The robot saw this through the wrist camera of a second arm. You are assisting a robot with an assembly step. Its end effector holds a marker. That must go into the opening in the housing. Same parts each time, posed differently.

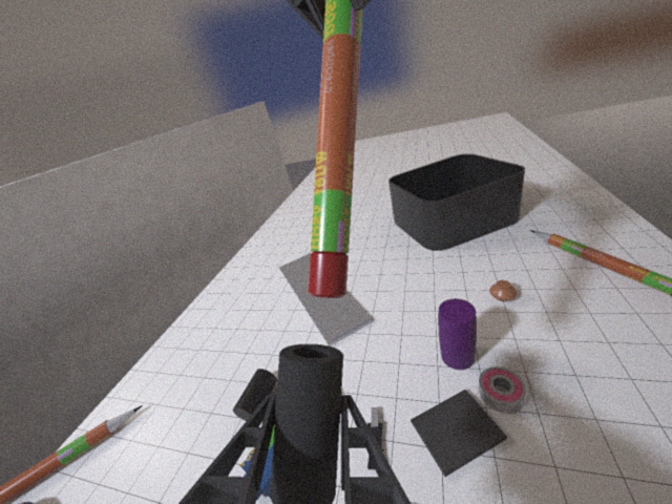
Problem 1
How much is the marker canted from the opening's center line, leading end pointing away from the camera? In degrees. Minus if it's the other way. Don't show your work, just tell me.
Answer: 0
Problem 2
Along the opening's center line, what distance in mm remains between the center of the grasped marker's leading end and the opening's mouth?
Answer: 21 mm

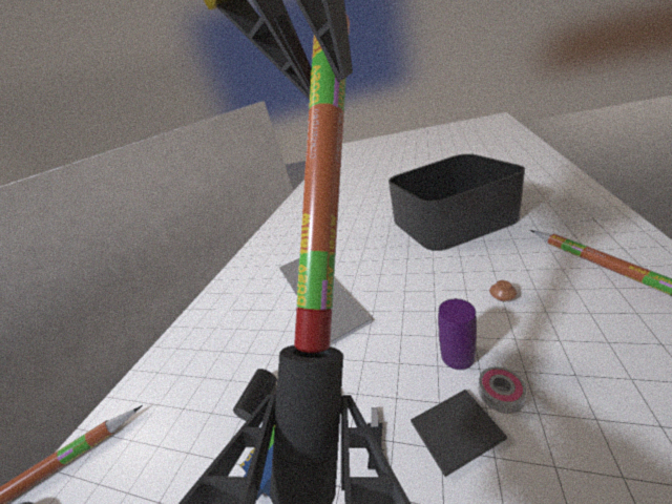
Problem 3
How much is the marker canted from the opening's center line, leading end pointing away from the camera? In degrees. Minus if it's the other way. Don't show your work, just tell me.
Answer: 0
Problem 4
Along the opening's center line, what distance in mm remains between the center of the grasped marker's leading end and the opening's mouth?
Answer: 2 mm
